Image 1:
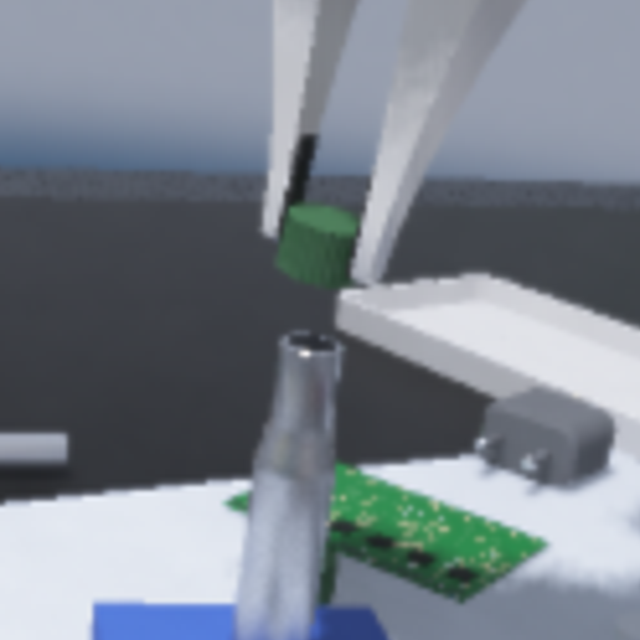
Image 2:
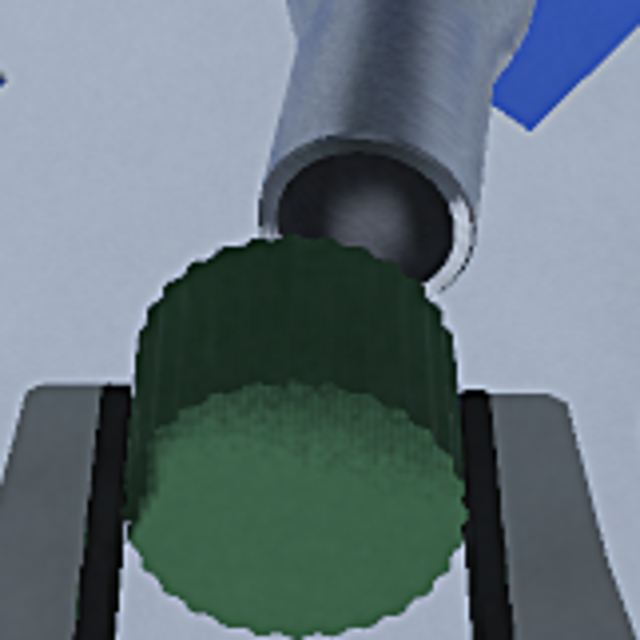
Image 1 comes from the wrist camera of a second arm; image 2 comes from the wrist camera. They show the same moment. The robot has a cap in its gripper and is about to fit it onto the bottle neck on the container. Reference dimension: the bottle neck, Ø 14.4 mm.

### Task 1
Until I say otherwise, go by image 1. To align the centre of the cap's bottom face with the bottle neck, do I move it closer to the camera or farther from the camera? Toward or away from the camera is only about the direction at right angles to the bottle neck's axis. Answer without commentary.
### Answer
closer
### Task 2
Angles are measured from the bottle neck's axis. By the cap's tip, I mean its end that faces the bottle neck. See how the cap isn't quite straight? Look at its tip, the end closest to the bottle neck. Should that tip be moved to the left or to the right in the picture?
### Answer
Right
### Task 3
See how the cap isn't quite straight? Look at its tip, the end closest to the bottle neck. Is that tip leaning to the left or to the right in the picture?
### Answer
Left
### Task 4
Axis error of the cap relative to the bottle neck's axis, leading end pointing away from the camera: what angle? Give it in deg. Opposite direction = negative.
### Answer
5
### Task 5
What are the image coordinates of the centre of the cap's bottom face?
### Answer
(318, 271)
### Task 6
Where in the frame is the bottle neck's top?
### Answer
(312, 343)
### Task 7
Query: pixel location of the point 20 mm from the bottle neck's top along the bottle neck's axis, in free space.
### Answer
(324, 257)
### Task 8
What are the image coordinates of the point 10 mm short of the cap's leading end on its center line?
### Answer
(328, 229)
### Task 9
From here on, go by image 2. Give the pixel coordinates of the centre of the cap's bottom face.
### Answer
(295, 362)
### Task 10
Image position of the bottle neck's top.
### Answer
(365, 225)
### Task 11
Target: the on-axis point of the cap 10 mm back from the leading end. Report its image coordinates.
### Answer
(294, 482)
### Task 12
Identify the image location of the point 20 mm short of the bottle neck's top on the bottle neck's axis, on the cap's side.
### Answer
(327, 436)
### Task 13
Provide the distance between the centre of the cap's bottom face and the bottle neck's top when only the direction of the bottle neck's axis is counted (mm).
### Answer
15.9 mm
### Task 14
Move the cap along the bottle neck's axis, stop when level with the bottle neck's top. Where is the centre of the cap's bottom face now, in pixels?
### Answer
(328, 201)
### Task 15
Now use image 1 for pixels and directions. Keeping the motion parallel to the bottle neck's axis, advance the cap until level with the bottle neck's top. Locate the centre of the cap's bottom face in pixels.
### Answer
(308, 339)
